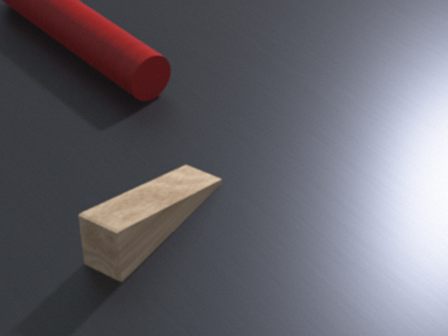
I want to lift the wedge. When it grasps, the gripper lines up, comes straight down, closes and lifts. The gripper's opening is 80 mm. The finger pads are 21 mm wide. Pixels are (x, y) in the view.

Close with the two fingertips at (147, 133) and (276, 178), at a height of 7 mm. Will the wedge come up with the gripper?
No.
